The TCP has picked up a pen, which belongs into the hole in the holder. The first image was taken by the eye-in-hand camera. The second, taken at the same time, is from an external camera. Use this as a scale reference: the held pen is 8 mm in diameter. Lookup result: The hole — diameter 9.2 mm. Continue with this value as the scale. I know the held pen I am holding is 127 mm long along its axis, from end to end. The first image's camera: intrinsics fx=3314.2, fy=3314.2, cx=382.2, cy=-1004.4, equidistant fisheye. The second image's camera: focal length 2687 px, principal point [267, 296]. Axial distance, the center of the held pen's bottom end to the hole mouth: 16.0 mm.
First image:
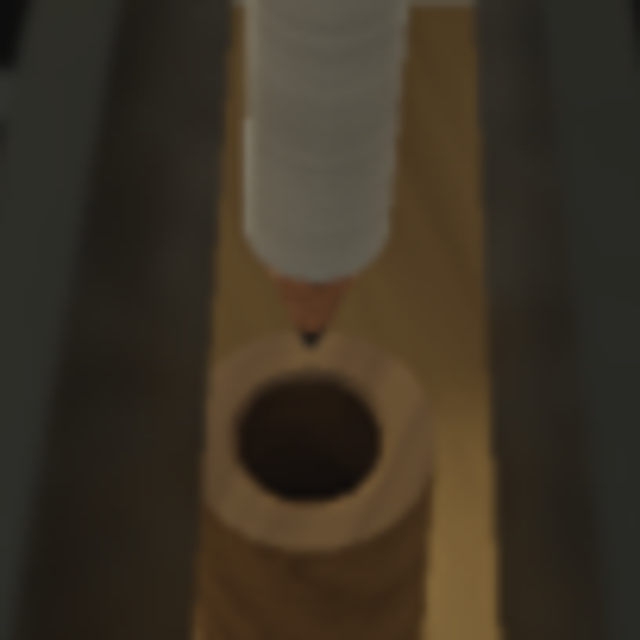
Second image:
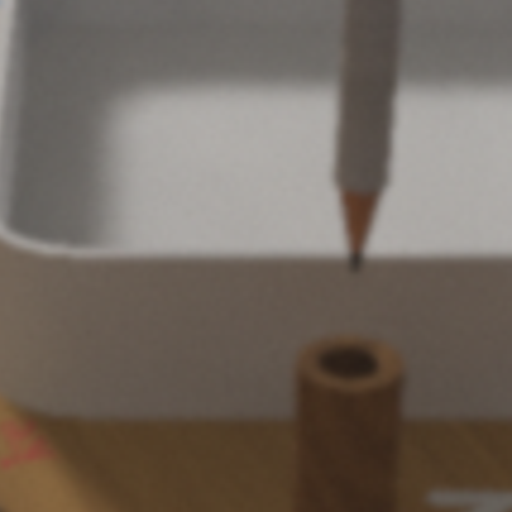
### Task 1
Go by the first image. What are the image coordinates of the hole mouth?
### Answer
[310, 438]

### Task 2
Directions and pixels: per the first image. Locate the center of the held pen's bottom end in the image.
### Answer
[310, 343]

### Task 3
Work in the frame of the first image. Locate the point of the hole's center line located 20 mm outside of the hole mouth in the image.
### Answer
[310, 287]

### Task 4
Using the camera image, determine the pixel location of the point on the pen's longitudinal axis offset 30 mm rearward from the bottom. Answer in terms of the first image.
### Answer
[324, 63]

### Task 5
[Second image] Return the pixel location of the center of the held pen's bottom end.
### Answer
[355, 271]

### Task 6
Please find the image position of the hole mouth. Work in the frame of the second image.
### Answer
[350, 362]

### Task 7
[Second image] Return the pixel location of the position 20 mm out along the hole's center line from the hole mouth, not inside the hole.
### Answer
[355, 241]

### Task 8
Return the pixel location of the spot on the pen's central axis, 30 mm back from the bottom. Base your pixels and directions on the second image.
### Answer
[368, 77]

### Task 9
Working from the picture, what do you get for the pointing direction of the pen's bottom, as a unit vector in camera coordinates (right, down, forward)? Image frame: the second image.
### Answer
[-0.05, 0.89, 0.46]

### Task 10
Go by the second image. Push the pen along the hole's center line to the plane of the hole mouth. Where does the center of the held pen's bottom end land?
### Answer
[350, 367]

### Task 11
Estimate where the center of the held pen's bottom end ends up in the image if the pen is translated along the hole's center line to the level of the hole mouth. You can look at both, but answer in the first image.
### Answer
[310, 461]

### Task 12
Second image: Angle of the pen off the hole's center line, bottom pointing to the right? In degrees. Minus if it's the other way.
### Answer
-1

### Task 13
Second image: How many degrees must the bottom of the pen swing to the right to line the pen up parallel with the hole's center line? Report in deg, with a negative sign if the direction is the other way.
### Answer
1

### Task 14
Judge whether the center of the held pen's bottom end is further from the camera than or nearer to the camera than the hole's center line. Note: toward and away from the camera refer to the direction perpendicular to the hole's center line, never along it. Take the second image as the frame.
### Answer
nearer

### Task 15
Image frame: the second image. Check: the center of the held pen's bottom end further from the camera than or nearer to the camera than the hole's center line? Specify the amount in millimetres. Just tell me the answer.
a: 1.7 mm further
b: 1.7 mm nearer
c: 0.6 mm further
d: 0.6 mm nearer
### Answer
b
